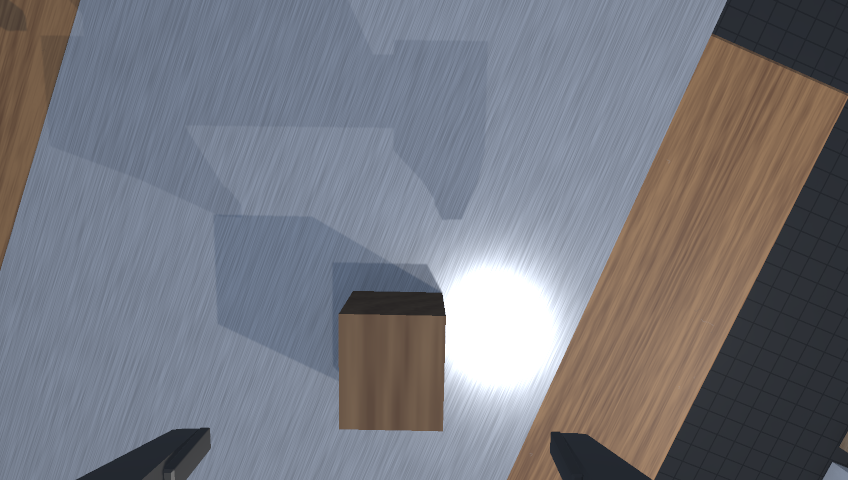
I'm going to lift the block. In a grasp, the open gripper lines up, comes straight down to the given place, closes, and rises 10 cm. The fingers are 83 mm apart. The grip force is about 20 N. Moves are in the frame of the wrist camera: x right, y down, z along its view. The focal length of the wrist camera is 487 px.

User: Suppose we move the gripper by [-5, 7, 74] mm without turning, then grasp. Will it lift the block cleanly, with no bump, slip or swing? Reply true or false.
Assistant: false
